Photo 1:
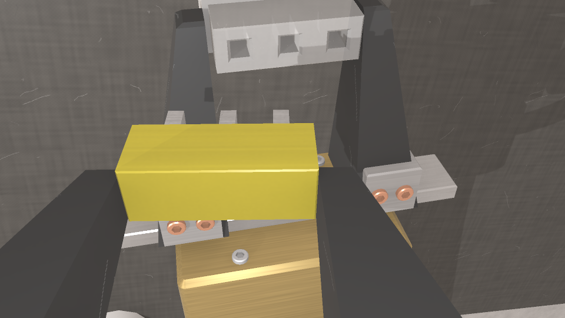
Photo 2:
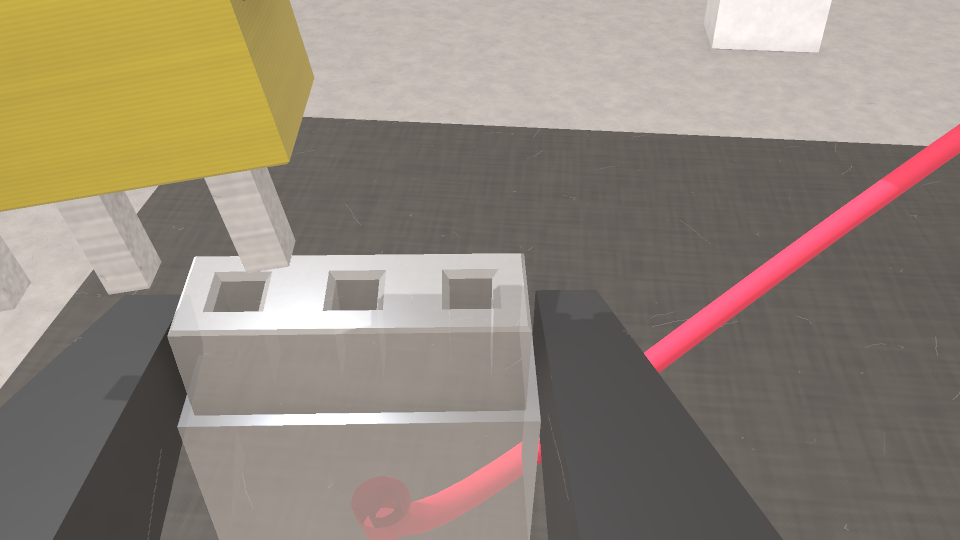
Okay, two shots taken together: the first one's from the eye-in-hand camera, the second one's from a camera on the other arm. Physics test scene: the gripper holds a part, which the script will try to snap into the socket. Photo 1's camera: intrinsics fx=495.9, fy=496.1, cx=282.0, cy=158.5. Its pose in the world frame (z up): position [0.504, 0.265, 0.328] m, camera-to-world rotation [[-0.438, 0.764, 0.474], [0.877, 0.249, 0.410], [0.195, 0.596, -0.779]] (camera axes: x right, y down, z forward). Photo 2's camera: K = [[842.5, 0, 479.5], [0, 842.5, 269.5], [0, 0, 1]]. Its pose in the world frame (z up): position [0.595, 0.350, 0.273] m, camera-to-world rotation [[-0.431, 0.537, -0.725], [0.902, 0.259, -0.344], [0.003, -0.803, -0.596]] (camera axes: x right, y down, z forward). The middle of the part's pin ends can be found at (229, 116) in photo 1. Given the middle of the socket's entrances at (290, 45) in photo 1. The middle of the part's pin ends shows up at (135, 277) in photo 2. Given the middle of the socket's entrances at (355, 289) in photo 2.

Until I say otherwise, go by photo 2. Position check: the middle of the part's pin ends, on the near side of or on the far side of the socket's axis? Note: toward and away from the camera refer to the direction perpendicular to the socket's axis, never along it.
near side

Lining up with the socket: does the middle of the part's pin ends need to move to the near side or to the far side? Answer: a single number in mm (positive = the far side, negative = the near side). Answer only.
5

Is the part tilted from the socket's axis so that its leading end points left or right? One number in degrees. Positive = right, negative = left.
9

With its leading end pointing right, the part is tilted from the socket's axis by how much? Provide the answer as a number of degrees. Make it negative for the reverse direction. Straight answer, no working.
9

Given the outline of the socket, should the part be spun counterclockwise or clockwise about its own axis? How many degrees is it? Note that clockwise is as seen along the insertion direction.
0 degrees

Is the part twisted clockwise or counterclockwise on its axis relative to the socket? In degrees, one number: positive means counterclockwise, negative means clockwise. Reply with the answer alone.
0

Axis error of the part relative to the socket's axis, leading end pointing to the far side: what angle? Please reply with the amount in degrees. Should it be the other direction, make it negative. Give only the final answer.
-7

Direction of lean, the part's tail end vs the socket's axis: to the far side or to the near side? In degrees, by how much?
far side, 7 degrees
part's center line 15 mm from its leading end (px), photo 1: (224, 157)
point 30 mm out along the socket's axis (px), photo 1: (322, 123)
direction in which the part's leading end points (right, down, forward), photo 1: [-0.02, -0.63, 0.77]
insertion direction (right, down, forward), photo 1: [-0.20, -0.67, 0.72]
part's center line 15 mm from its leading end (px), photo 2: (49, 122)
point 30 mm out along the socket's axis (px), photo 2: (321, 16)
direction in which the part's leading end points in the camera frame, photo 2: [0.17, 0.77, 0.61]
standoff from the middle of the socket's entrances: 11 mm
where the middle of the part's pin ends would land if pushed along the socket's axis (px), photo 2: (167, 367)
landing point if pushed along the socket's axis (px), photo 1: (223, 88)

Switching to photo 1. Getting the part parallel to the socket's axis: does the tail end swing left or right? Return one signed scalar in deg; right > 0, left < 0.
9

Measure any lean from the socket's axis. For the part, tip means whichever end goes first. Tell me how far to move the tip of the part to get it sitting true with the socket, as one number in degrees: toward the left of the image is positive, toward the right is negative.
9°
